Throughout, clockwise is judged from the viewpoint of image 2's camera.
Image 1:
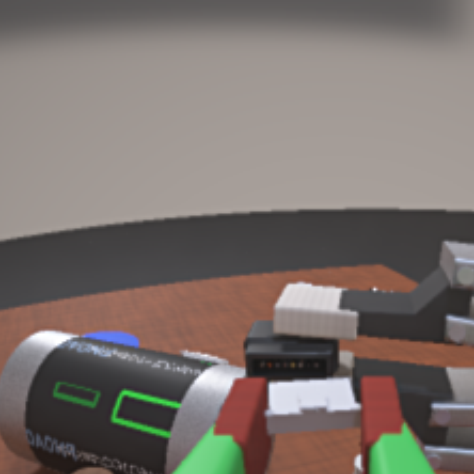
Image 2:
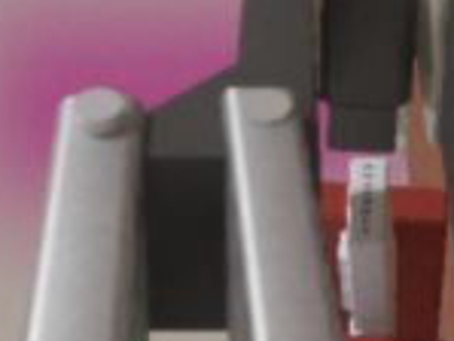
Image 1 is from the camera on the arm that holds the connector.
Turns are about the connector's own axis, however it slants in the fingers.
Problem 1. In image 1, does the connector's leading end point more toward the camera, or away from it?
away
